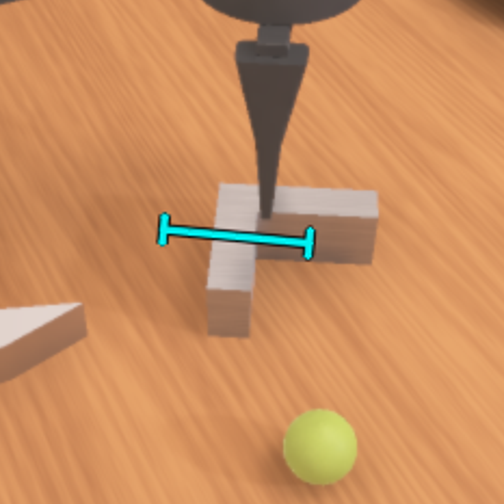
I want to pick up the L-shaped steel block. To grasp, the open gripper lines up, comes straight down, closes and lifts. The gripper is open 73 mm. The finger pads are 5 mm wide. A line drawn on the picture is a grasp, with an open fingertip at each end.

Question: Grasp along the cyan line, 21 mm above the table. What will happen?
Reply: It's held firmly, and lifts cleanly.
